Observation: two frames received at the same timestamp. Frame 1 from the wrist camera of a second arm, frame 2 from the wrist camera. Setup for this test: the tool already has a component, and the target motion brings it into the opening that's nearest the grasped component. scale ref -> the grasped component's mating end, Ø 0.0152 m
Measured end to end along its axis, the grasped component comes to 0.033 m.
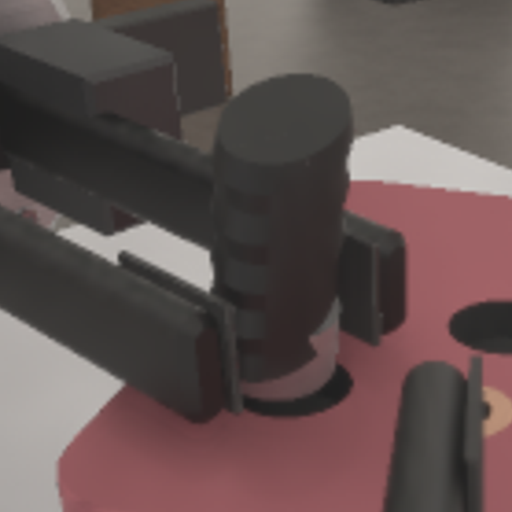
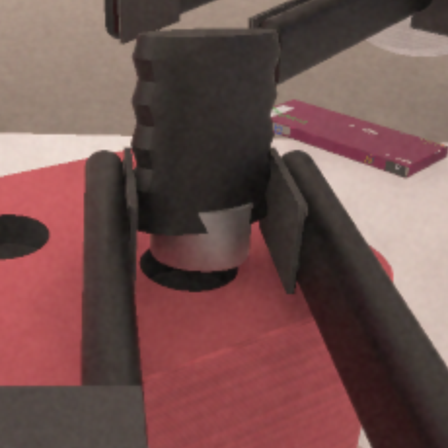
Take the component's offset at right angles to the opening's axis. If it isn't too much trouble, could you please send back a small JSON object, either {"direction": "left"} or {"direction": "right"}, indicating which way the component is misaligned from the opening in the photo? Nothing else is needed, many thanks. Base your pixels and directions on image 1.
{"direction": "left"}
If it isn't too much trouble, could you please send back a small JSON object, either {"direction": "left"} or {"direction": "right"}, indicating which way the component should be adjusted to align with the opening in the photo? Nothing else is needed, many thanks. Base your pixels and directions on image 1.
{"direction": "right"}
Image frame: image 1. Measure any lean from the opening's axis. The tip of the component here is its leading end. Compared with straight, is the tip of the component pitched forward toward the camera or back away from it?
The tip is pitched back away from the camera.
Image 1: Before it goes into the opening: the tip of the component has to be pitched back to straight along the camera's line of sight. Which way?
Toward the lens
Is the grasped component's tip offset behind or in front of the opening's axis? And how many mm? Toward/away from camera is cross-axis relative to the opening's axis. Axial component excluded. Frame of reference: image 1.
behind, 0.4 mm
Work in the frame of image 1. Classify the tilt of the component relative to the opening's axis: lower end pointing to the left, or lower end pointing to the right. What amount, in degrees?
left, 6°
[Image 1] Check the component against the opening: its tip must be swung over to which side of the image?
Right
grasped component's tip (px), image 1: (273, 363)
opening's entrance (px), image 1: (290, 384)
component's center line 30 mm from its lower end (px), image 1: (284, 144)
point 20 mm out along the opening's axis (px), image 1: (279, 237)
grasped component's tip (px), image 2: (199, 253)
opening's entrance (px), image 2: (188, 264)
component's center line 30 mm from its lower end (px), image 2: (208, 56)
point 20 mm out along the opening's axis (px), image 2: (196, 147)
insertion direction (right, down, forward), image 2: [0.00, 0.89, 0.46]
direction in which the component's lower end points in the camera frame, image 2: [0.00, 0.95, 0.30]
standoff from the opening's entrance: 2.9 mm
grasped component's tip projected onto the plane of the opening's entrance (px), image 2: (197, 269)
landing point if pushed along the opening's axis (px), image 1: (274, 384)
